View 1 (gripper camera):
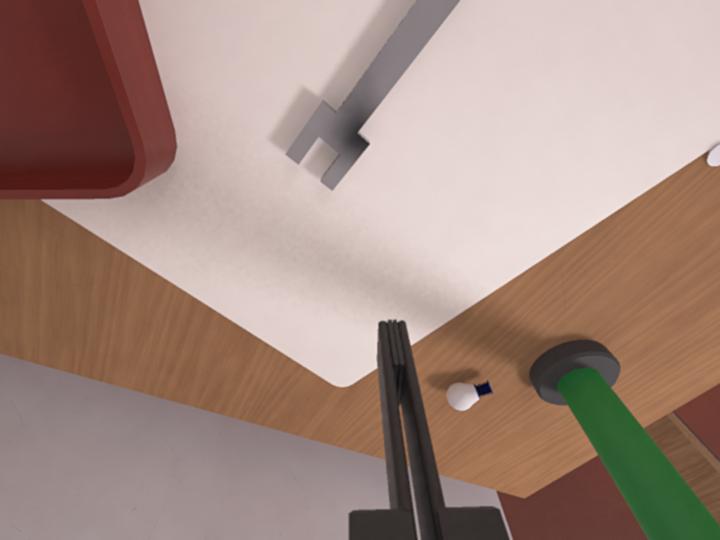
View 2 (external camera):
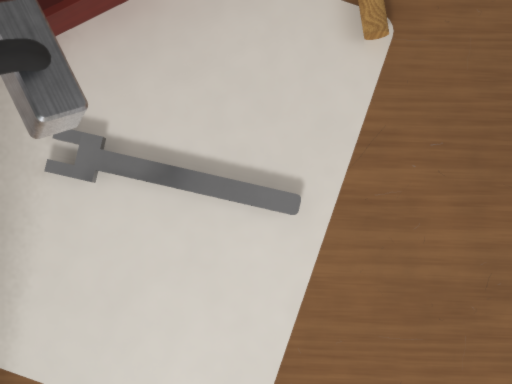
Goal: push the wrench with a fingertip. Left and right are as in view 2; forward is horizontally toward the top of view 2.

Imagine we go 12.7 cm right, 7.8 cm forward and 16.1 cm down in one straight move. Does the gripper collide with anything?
Yes.
